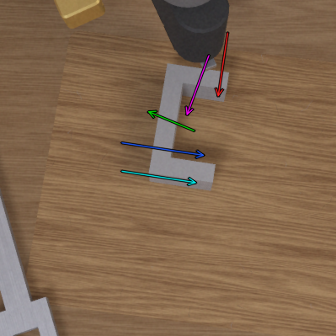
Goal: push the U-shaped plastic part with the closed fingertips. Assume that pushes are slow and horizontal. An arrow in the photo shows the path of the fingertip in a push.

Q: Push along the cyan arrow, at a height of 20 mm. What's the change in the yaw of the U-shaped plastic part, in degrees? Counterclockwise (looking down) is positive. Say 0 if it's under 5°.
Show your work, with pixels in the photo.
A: The push goes from [121, 171] to [195, 182].
In the photo, it goes mostly right.
The center of mass is at [180, 126].
The push's line passes below the center of mass.
Pushing right, below the center of mass, turns it counterclockwise.
Answer: 32
